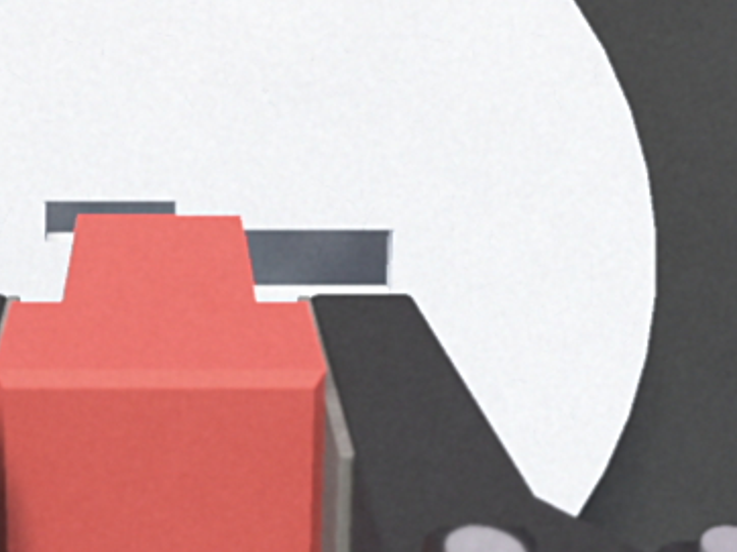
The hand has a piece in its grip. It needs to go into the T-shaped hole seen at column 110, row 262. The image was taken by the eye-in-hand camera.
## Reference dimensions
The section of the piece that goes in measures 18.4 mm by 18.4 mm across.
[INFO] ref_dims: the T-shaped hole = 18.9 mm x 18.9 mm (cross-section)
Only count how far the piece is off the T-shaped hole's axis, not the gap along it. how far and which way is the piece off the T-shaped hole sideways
6.4 mm right
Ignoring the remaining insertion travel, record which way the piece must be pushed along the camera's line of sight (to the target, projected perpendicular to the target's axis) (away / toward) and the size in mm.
Away, 12.1 mm
